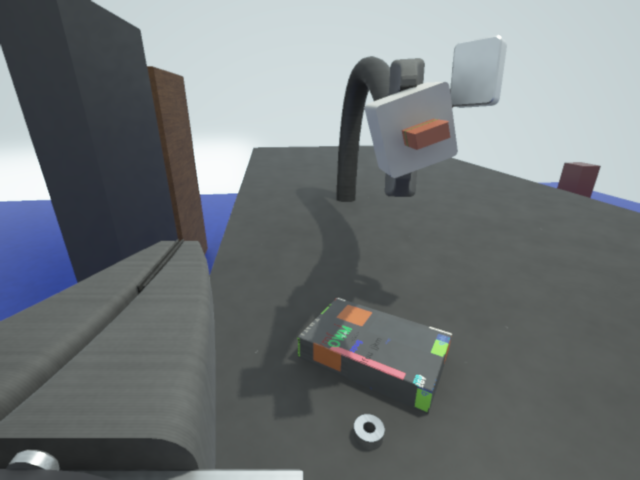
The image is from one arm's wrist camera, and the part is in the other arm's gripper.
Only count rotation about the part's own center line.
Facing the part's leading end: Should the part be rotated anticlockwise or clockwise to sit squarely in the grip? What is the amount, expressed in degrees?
19° clockwise
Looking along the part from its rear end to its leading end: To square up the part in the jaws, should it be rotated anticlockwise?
yes
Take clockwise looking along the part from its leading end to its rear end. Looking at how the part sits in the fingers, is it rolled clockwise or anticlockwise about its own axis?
anticlockwise
